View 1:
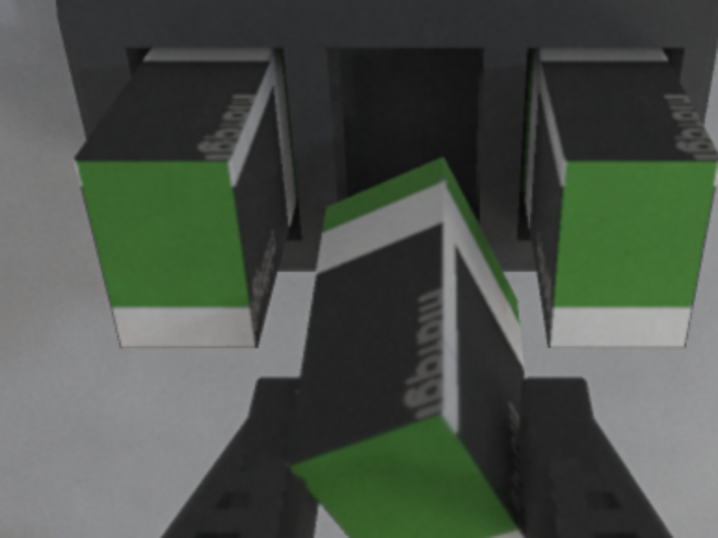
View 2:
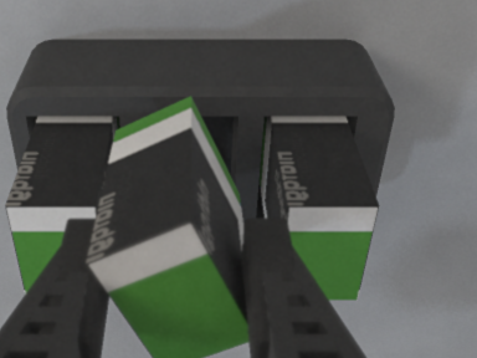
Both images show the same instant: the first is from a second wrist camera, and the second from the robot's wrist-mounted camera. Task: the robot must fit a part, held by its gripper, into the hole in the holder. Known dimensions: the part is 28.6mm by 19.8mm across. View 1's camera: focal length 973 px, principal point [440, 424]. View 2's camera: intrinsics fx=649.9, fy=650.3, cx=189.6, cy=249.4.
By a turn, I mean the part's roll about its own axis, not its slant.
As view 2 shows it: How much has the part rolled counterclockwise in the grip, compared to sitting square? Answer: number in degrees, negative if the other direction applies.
25.5

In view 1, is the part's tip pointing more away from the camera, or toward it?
away

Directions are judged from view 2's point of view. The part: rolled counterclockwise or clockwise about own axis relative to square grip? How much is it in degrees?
counterclockwise, 25.5°

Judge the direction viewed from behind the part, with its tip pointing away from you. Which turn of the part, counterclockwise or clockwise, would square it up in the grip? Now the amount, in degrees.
clockwise, 25.5°
